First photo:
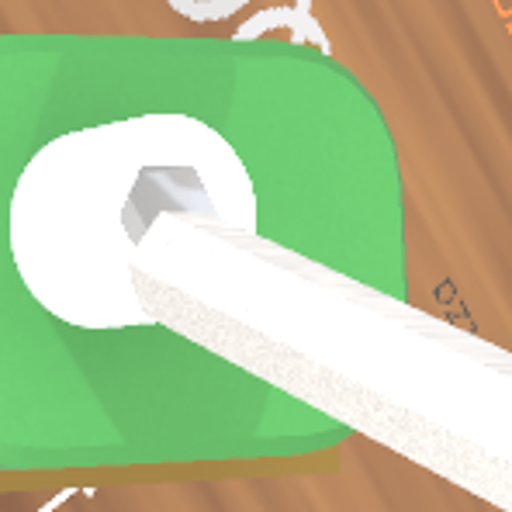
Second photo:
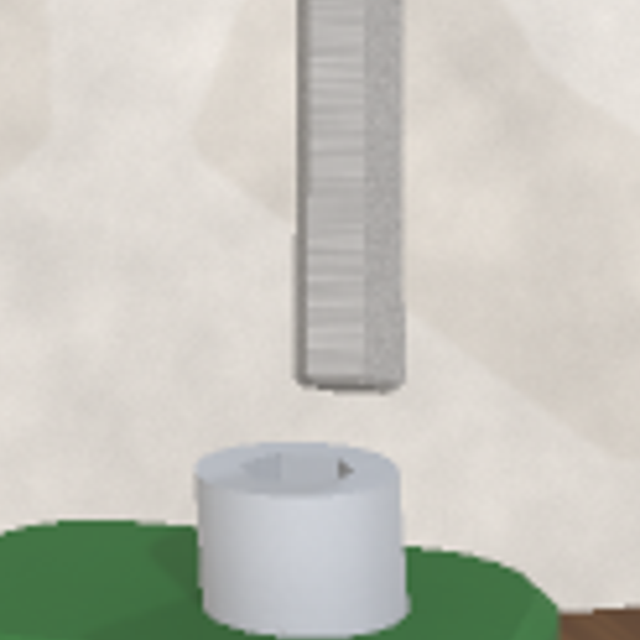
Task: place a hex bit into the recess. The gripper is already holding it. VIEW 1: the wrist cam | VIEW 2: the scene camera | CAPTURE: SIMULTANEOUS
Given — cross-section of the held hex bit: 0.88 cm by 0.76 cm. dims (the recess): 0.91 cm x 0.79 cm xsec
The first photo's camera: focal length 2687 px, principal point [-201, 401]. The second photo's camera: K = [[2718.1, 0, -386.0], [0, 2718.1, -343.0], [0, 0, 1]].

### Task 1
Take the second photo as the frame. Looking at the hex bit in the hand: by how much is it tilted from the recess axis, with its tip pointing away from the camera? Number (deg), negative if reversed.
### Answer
-20
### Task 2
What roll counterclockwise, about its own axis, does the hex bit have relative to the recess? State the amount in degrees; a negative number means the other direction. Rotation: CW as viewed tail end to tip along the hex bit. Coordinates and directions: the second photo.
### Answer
-2
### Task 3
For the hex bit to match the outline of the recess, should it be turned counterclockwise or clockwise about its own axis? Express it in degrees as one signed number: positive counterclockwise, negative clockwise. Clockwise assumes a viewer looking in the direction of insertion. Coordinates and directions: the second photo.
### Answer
2
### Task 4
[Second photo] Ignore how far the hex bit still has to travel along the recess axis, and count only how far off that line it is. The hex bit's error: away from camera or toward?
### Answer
Away from the camera.
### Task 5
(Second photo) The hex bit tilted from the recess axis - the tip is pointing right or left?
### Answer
left
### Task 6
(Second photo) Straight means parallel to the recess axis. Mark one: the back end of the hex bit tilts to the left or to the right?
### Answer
right
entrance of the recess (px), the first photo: [170, 217]
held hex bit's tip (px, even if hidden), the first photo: [172, 261]
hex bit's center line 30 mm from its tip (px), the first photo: [432, 392]
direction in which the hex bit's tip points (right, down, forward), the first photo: [-0.43, -0.32, 0.85]
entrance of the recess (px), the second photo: [295, 468]
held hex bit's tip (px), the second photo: [348, 388]
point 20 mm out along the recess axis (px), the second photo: [280, 210]
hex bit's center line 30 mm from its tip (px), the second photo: [350, 12]
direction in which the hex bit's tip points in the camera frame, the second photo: [-0.09, 0.94, -0.34]
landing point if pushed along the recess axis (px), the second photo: [353, 459]
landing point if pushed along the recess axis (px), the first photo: [131, 267]
